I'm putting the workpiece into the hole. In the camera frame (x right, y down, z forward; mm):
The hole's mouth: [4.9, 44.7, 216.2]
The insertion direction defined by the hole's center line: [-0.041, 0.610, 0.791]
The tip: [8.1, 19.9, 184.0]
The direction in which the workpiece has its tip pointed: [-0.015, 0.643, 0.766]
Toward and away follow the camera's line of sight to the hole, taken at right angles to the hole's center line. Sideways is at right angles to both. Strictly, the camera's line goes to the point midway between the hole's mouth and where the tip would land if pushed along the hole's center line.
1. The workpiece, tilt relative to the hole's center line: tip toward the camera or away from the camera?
toward
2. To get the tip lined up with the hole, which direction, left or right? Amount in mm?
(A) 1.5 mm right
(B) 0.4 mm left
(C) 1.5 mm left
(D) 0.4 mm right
C
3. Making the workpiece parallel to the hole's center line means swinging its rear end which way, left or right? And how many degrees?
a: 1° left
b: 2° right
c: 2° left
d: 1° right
b
